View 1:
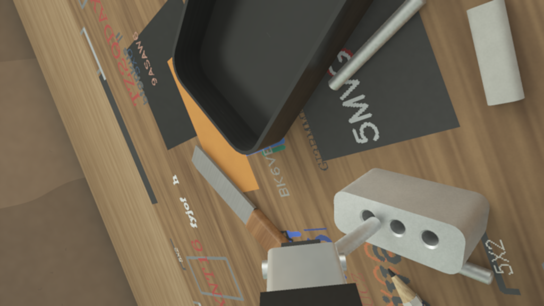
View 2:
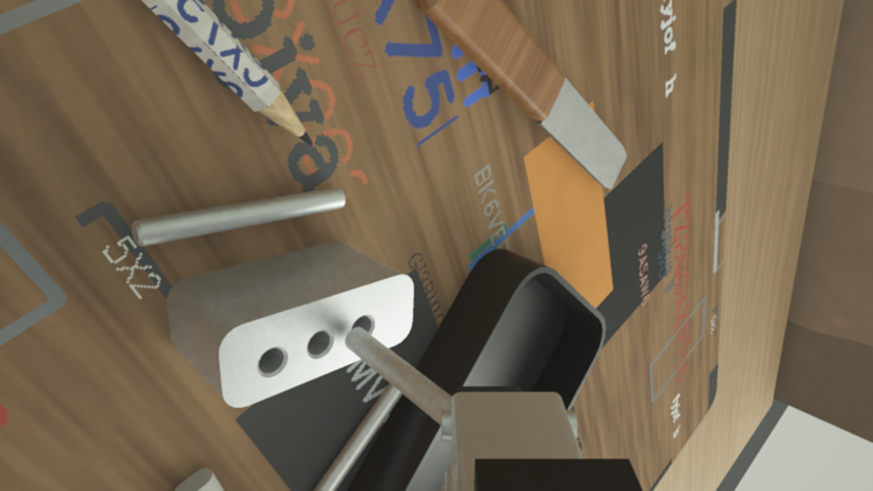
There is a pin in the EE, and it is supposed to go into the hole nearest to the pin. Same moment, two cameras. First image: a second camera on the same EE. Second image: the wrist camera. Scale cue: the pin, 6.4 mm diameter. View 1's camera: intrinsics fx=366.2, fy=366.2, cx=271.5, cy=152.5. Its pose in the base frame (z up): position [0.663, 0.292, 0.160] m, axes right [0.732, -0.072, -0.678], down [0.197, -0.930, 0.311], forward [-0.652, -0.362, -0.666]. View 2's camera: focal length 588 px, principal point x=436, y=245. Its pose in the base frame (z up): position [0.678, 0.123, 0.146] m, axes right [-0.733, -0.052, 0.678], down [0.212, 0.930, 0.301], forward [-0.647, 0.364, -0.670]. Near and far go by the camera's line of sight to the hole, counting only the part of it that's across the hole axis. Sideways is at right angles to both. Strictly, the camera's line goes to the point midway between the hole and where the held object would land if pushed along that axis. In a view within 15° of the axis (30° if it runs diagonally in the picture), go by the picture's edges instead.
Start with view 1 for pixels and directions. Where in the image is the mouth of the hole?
x=367, y=218
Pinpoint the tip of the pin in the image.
x=375, y=223
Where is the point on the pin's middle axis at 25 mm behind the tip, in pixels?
x=343, y=247
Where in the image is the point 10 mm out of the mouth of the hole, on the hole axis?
x=356, y=228
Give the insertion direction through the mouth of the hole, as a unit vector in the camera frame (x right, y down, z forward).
[0.68, -0.31, 0.67]
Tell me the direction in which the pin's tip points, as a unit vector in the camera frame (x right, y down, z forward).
[0.69, -0.24, 0.69]
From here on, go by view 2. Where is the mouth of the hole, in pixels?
x=363, y=328
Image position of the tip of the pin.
x=353, y=336
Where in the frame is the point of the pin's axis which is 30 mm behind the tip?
x=428, y=396
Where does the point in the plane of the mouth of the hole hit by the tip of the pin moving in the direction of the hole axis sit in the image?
x=349, y=333
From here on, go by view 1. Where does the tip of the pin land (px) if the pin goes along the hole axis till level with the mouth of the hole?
x=377, y=221
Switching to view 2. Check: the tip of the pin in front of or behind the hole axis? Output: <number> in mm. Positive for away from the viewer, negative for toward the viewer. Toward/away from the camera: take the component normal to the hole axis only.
-3.3
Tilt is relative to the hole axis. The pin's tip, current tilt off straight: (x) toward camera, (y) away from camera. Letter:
x
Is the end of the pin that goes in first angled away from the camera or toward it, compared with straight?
toward
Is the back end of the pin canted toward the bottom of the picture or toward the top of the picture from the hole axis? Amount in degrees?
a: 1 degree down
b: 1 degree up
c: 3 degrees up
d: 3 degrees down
d
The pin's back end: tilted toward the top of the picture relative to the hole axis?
no
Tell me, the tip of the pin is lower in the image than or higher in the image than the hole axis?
lower
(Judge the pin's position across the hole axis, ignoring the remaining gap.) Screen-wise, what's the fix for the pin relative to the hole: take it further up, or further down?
Take it further up on the screen.
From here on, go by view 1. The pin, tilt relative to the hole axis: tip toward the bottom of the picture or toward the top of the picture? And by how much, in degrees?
down, 3 degrees
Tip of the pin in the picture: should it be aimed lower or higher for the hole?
higher
